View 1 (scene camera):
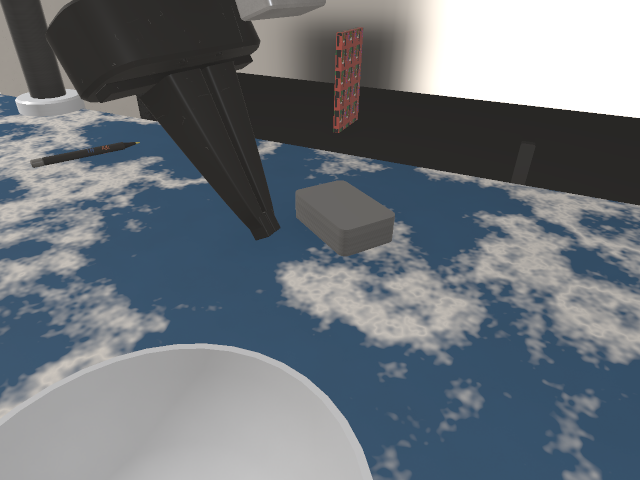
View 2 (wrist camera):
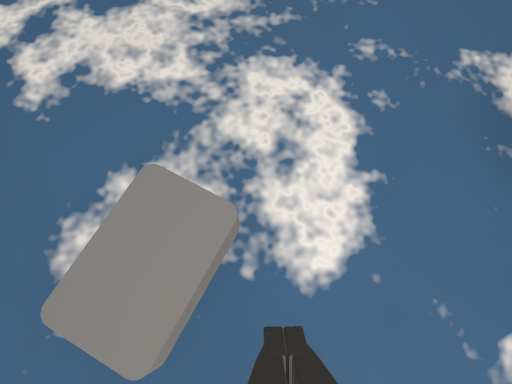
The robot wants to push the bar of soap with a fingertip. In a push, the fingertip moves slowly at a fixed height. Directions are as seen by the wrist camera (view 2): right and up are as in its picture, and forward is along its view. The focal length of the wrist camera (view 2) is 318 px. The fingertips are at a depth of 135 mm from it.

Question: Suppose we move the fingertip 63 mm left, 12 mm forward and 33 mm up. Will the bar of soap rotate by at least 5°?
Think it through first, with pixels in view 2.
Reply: The push goes from (282, 342) to (143, 258).
In view 2, it goes mostly left.
The center of mass is at (152, 263).
The push's line passes through the center of mass.
Pushing left, through the center of mass, slides it with almost no turn.
Answer: No
